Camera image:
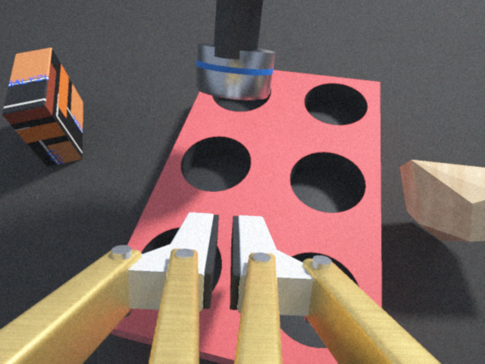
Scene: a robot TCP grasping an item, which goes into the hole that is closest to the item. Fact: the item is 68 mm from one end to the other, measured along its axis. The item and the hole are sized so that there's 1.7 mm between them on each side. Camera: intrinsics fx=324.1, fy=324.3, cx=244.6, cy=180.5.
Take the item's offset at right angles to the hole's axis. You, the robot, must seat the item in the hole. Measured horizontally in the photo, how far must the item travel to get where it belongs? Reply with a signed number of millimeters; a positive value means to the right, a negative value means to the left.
-12 mm
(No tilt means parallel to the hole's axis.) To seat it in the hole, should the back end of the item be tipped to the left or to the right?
left
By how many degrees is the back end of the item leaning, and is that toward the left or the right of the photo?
11°, toward the right.
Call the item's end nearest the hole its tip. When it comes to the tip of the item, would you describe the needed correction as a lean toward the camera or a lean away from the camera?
Away
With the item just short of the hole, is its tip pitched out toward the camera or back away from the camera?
Out toward the camera
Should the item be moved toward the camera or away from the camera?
toward the camera
